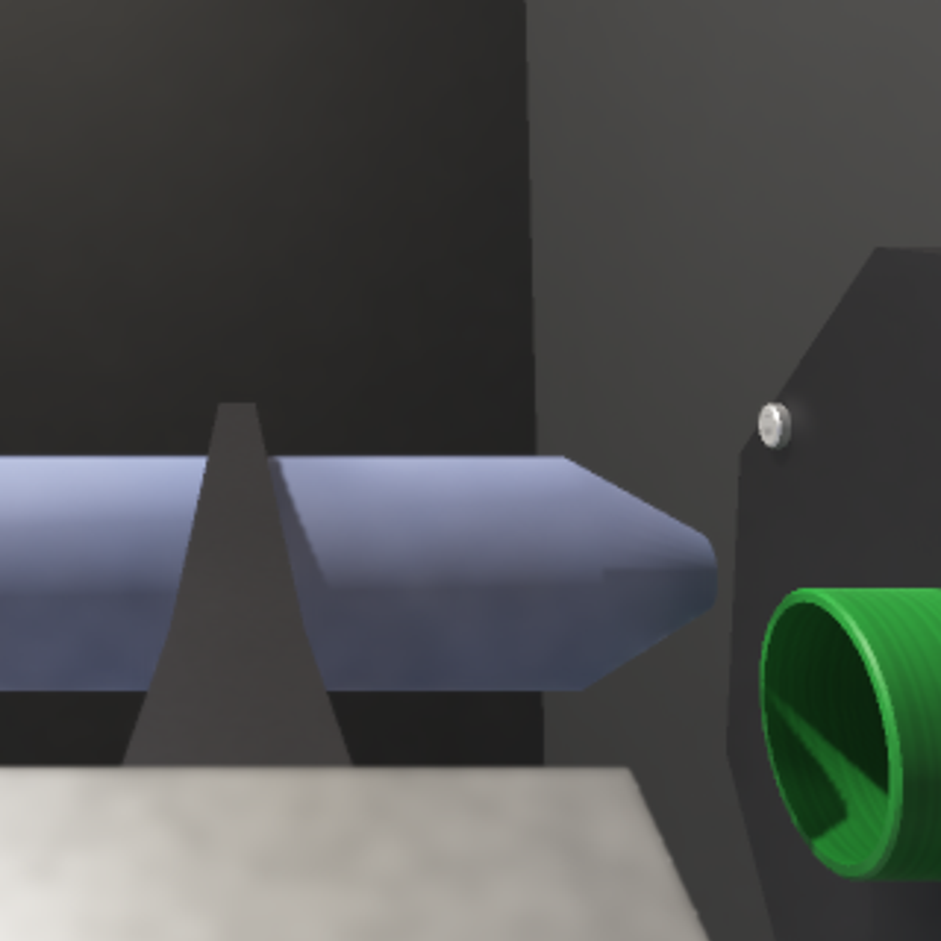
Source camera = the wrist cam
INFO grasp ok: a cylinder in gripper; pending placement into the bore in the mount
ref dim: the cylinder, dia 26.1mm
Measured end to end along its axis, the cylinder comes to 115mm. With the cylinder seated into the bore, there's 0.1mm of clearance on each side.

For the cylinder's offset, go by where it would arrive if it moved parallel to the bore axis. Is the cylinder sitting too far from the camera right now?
Yes
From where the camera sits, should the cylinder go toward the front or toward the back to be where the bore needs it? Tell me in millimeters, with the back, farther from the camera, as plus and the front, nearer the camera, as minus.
-4.3 mm
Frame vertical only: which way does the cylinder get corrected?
Toward the bottom
